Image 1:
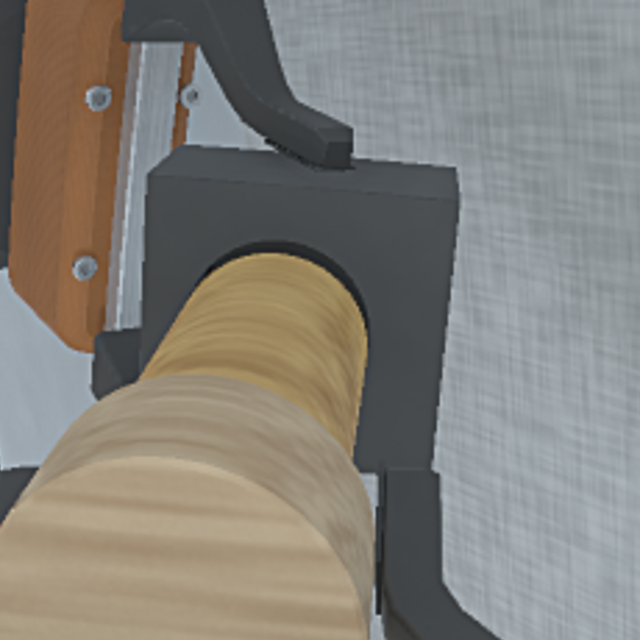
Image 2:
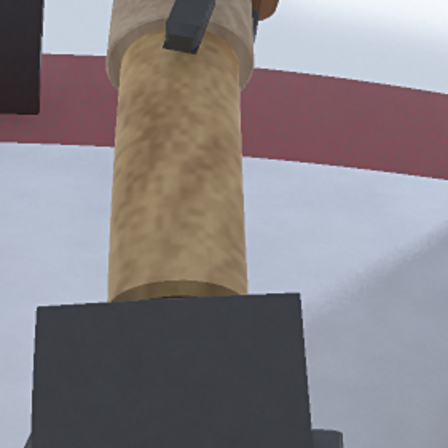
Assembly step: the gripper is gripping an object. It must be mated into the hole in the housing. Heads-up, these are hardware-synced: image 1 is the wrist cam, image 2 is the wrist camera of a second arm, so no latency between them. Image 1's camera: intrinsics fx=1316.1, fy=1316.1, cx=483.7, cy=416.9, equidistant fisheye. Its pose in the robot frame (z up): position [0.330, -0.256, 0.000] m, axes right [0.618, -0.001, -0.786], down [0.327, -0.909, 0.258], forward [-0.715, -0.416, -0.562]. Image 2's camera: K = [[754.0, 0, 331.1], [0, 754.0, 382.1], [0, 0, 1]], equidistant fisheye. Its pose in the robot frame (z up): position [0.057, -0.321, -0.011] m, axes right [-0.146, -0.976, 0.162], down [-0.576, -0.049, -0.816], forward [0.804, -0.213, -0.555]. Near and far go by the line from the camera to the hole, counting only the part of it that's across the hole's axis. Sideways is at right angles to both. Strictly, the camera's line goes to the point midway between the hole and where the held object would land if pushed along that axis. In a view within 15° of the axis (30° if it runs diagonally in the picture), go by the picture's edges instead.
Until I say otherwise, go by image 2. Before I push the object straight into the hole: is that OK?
Yes. It's lined up and straight, so guide it straight in.

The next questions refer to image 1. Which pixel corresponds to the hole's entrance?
(276, 331)

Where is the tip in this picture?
(273, 341)

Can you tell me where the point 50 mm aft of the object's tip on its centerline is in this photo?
(221, 484)

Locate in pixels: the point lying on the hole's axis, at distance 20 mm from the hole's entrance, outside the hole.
(260, 376)

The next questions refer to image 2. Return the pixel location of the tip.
(178, 321)

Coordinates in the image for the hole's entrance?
(177, 344)

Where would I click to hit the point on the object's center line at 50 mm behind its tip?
(178, 110)

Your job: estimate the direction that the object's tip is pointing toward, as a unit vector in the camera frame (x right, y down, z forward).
[0.09, 0.95, -0.31]

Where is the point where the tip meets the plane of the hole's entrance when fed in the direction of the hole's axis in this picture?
(178, 345)

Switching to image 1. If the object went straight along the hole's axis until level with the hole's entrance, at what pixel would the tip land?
(277, 332)
